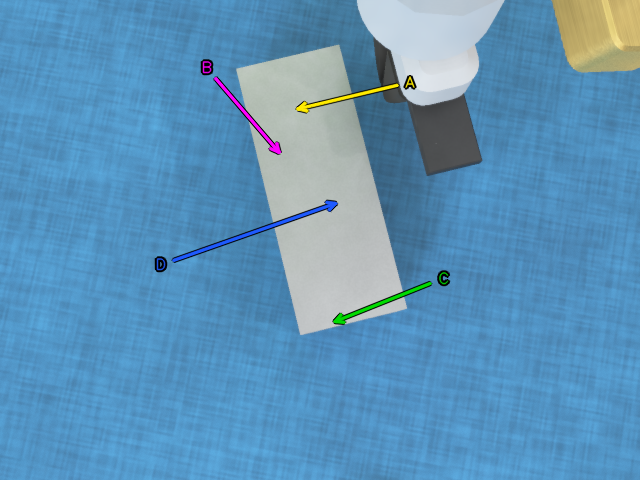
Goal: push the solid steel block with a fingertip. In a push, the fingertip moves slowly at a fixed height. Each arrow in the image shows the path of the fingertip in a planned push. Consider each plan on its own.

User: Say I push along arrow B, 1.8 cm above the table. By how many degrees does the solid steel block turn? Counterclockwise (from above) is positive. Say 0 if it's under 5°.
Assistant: -16

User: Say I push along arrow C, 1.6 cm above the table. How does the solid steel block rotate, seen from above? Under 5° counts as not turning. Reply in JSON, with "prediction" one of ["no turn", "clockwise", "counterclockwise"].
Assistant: {"prediction": "clockwise"}
